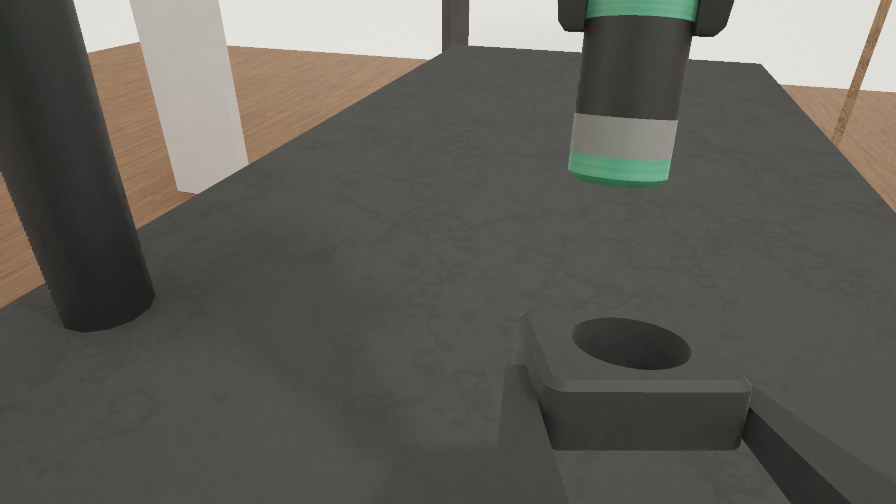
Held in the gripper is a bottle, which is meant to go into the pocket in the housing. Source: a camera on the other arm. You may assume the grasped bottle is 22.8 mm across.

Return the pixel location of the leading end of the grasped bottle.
(615, 181)
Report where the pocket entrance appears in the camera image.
(629, 341)
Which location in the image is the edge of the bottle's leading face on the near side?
(613, 187)
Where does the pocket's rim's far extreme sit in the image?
(631, 319)
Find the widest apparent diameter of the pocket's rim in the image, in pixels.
121 px
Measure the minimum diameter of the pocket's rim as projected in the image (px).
48 px
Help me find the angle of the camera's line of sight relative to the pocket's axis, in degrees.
65.5°
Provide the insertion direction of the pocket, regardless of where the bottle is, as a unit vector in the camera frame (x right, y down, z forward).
[-0.03, 0.96, 0.29]
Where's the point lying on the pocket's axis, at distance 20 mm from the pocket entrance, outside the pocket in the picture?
(639, 267)
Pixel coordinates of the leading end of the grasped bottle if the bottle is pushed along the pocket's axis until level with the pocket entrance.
(597, 337)
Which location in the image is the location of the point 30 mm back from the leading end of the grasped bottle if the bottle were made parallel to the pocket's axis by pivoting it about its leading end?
(631, 46)
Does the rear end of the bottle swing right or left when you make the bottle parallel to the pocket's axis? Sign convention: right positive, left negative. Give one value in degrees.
-1.4
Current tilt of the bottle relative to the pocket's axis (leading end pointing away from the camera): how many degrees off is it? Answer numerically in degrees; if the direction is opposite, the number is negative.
-0.9
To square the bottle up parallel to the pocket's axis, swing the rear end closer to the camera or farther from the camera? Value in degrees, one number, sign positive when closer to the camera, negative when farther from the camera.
0.9
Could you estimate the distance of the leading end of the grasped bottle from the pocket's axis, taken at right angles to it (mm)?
8.1 mm
